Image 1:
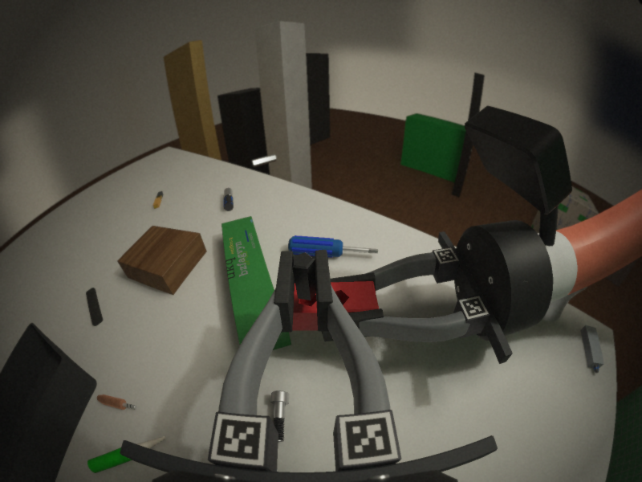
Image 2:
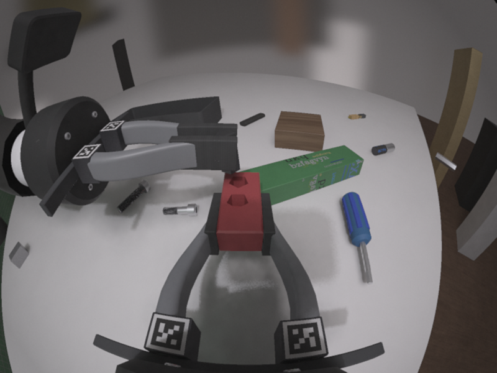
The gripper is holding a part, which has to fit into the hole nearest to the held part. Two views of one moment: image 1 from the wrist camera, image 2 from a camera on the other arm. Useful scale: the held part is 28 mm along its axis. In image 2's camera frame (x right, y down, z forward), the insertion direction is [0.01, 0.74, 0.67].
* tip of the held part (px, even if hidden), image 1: (306, 293)
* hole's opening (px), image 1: (308, 298)
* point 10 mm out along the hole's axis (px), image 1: (307, 287)
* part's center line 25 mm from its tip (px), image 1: (302, 263)
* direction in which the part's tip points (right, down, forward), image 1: [0.06, 0.74, 0.67]
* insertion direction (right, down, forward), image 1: [0.04, 0.80, 0.60]
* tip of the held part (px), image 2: (231, 169)
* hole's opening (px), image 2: (238, 181)
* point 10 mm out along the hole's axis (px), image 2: (238, 169)
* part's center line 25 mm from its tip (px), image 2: (225, 136)
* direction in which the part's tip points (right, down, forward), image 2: [0.10, 0.76, 0.65]
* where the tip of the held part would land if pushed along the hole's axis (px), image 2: (231, 181)
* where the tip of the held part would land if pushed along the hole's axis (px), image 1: (307, 304)
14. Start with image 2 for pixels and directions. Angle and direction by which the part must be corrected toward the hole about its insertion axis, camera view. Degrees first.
5° clockwise
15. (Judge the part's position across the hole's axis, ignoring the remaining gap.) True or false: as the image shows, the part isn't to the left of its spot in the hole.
False
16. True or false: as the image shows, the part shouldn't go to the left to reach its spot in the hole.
True
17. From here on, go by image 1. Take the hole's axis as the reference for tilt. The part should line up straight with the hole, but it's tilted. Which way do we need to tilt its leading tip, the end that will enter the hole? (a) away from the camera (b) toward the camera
b
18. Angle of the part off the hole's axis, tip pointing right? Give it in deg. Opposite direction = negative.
2
